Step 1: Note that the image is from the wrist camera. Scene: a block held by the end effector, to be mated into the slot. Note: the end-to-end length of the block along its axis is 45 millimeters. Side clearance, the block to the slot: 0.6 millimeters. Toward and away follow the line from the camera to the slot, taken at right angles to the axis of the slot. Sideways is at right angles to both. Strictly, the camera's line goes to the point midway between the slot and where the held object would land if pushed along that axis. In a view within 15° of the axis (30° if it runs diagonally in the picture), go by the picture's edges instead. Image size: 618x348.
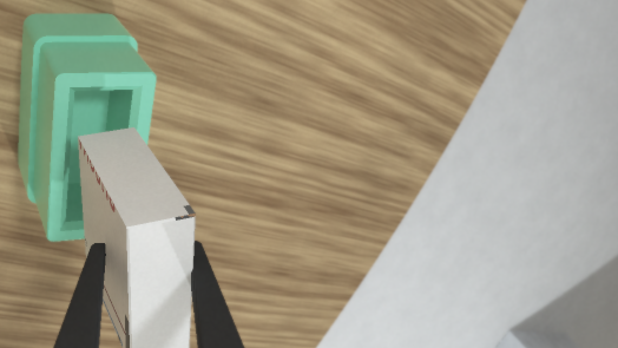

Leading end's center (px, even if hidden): [108, 198]
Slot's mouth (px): [99, 161]
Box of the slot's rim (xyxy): [66, 92, 135, 225]
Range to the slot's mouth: 19.8 cm
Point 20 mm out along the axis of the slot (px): [117, 198]
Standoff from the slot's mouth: 10.6 mm
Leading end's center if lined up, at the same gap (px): [108, 180]
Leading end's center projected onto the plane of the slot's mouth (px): [99, 178]
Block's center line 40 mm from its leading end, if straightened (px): [152, 287]
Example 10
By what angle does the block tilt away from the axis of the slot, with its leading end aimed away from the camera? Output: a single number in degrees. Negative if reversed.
1.4
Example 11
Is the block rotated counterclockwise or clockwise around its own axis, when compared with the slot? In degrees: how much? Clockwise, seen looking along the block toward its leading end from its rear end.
Counterclockwise, 6.9°
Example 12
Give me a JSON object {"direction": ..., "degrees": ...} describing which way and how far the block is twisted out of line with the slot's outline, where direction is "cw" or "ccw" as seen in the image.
{"direction": "ccw", "degrees": 6.9}
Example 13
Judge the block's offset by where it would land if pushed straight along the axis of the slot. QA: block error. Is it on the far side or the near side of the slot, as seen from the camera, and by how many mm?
Far side, 5.6 mm
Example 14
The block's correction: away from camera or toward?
Toward the camera.
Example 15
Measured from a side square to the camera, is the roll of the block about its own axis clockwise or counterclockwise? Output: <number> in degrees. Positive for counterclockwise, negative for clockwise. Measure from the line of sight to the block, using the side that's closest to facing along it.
-21.2
